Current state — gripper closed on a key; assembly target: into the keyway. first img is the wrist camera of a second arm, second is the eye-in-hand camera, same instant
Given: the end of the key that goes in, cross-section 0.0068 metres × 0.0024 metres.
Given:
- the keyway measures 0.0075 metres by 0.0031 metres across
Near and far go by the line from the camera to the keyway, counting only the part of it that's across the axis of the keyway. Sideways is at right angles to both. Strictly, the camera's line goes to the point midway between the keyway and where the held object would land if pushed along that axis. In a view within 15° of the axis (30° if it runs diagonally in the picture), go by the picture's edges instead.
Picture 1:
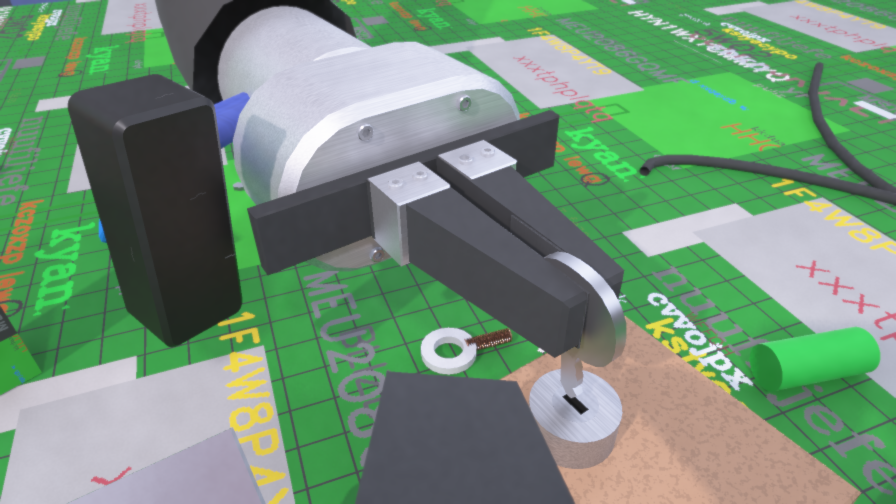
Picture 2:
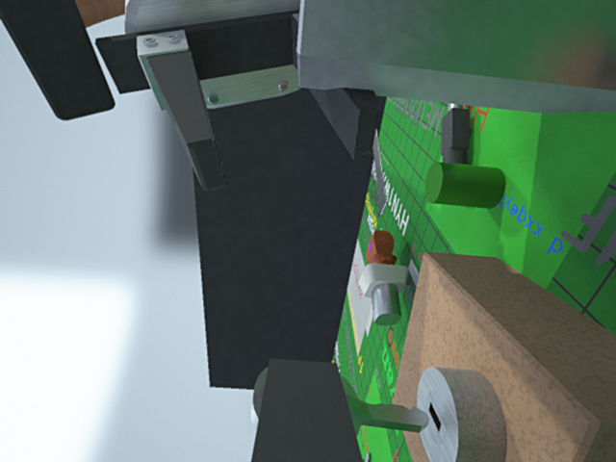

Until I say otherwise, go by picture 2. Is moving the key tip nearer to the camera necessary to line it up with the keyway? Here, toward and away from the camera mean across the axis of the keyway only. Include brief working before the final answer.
Picture 2: leading end at x=427, y=419, keyway at x=434, y=416
Picture 1: leading end at x=571, y=393, keyway at x=575, y=403
Let g be the gap along the axis, d the offset away from picture 2's camera, and s the offset downward in picture 2
s ≈ 0.9 mm
In picture 2 it looks 2.1 mm out along the axis: 0.92 g + 0.4 d = 2.1
In picture 1 it looks -1.4 mm across the axis (right is positive): 0.99 d - 0.13 s = -1.4
Solving: g = 2.8 mm, d = -1.3 mm
Answer: No

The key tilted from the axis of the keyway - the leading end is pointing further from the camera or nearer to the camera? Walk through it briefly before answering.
If it were straight, the key would be seen about 68° from end-on
It's seen about 63° from end-on
Its back end leans 68 - 63 = 5° nearer to the camera, so its leading end points further from the camera
Answer: Further

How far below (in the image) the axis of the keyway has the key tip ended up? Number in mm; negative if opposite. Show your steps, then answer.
Leading end at x=427, y=419, keyway at x=434, y=416
Gap along the axis ≈ 2.8 mm
Pushed straight in, it lands at x=437, y=420
Its miss has a component of 3.7 px toward the bottom of the picture
Scale that way ≈ 4.27 px/mm
Offset = 3.7 / 4.27 = 0.9 mm
Answer: 0.9

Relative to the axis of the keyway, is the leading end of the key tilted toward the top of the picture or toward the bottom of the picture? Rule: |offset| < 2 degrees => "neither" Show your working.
Leading end at x=427, y=419
30 mm back along its center line: x=317, y=404
If it were straight, that would be at x=315, y=413
The difference has a component of 8.4 px toward the top of the picture
At about 4.34 px/mm, that's 8.4 / 4.34 = 1.9 mm
Its back end leans asin(1.9 / 30) = 4° that way, so its leading end points toward the bottom of the picture
Answer: Down

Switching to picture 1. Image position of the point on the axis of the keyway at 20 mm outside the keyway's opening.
x=584, y=352

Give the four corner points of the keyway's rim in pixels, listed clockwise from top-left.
x=561, y=396, x=569, y=391, x=589, y=409, x=580, y=415

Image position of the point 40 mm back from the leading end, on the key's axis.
x=577, y=288

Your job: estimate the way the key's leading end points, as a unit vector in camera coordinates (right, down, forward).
[0.10, 0.76, 0.64]

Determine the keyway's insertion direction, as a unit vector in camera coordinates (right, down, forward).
[0.01, 0.79, 0.61]

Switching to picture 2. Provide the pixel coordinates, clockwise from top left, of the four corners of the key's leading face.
x=426, y=413, x=429, y=419, x=427, y=426, x=424, y=420

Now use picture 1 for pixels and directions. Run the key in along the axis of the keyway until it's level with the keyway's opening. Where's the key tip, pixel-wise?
x=570, y=400

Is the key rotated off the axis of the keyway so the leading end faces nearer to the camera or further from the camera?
Further

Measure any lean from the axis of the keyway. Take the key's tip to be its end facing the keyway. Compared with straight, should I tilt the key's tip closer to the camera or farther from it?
Closer to the camera.
